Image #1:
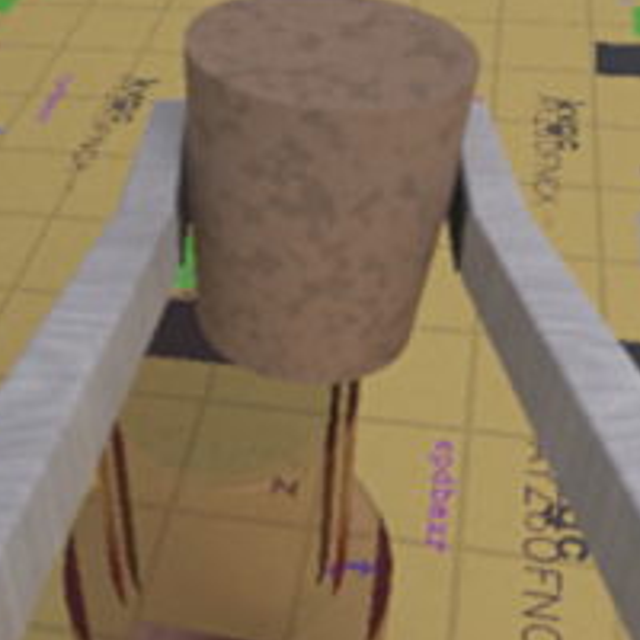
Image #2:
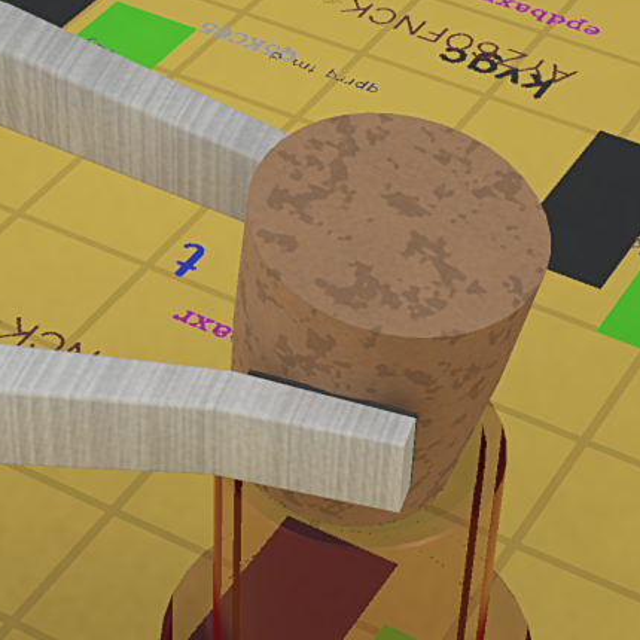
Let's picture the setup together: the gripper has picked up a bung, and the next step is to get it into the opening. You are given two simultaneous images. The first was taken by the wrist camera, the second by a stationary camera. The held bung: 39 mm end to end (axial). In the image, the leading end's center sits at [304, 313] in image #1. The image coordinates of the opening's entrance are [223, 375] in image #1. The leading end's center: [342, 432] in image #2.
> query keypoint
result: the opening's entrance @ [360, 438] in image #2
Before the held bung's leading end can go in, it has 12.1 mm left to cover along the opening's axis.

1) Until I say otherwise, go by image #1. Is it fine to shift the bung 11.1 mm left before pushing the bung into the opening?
Not yet. Tilt the bung's rear end 3 degrees left and 8 degrees towards the camera, pivoting on its leading end. Then make that move, and push it straight in.

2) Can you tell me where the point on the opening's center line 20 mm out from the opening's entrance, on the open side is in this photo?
[220, 270]

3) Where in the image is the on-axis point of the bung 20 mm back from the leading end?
[317, 183]

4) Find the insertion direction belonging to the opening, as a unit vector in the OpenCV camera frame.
[0.00, 0.79, 0.61]

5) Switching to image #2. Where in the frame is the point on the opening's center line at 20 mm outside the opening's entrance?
[367, 327]

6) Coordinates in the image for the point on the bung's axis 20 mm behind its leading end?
[370, 328]

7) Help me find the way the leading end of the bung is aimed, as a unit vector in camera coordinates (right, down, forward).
[-0.09, 0.69, 0.72]

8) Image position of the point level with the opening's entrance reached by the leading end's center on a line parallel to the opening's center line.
[338, 498]

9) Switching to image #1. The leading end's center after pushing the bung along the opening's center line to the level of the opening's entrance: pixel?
[302, 374]

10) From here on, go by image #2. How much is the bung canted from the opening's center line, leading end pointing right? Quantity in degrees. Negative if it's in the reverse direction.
-7
